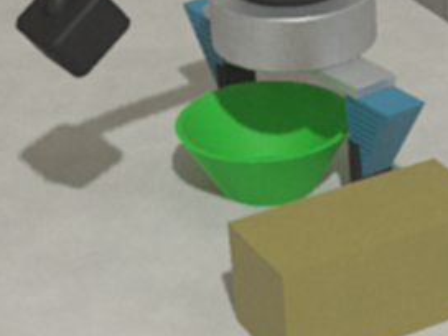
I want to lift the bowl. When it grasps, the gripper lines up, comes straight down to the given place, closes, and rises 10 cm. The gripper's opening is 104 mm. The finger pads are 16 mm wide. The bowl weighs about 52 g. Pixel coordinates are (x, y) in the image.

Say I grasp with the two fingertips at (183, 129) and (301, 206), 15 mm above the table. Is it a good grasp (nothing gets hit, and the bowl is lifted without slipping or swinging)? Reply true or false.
true
